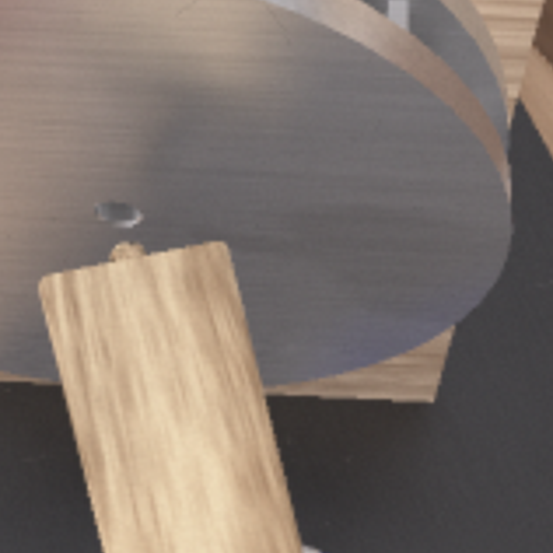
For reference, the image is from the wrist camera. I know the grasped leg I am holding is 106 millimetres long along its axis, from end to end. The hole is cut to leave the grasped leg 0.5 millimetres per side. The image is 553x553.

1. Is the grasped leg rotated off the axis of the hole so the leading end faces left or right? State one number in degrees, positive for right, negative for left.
-13.5

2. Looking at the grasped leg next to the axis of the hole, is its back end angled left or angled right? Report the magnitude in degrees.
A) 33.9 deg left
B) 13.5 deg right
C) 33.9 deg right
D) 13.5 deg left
B

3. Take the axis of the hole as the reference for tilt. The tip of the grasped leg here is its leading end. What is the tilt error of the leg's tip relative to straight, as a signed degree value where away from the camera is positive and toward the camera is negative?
+25.1°

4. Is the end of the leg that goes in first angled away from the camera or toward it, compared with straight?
away

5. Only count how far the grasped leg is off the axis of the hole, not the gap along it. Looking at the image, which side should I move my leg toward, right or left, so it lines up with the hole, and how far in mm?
Left, 2.6 mm

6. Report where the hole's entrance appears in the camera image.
(117, 214)

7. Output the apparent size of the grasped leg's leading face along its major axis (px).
36

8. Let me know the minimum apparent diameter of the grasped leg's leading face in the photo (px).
27

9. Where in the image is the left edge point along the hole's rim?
(96, 210)

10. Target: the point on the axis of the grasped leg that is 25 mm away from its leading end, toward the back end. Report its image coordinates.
(153, 360)

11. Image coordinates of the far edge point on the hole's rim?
(116, 224)

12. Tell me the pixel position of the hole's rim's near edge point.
(119, 203)

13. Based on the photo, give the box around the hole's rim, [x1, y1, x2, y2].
[96, 203, 139, 224]

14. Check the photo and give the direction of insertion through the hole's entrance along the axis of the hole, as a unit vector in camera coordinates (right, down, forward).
[0.04, -0.88, 0.47]

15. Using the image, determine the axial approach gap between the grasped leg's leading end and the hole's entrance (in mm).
7.7

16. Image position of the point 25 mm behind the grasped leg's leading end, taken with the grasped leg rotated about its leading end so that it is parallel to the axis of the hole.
(107, 399)

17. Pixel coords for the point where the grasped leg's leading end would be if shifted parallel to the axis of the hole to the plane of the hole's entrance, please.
(133, 214)
